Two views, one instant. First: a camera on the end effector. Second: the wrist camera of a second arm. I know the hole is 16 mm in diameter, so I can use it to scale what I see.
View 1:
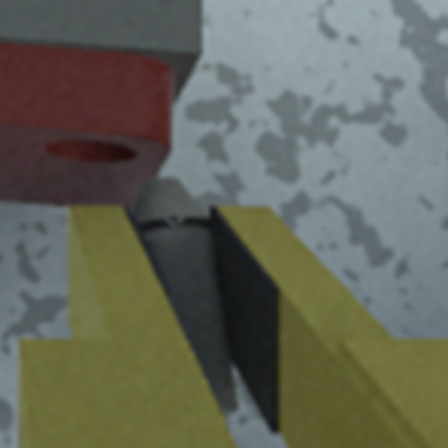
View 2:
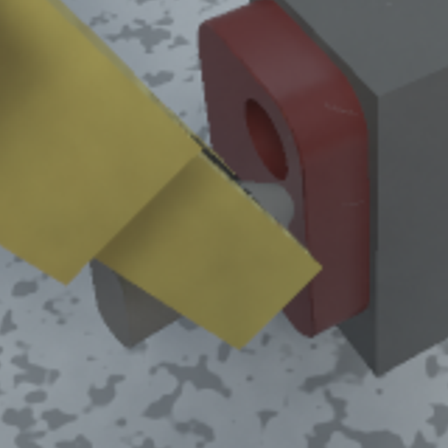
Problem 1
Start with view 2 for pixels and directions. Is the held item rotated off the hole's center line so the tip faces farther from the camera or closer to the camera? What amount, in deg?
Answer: Farther, 9°
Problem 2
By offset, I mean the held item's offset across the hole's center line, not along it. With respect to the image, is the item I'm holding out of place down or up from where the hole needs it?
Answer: down
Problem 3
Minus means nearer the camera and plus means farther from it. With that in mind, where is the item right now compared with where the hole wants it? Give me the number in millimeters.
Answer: -6 mm
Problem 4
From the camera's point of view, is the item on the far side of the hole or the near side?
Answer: The near side
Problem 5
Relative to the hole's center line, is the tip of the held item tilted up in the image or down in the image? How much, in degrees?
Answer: Up, 4°
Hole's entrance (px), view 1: [91, 151]
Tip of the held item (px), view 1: [160, 183]
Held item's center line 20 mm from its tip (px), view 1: [180, 306]
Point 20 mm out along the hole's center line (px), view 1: [85, 275]
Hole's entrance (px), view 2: [265, 139]
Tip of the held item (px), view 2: [282, 200]
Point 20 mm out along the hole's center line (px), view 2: [166, 183]
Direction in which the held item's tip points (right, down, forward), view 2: [0.72, -0.41, 0.56]
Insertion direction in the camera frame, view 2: [0.83, -0.38, 0.42]
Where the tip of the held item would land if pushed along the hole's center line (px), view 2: [300, 191]
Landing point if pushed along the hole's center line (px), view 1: [160, 161]
